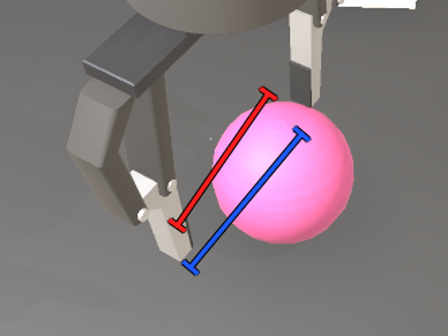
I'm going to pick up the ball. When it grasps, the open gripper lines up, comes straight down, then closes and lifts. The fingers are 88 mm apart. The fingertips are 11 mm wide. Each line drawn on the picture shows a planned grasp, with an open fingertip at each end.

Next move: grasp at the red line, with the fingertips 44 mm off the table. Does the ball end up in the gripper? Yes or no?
No
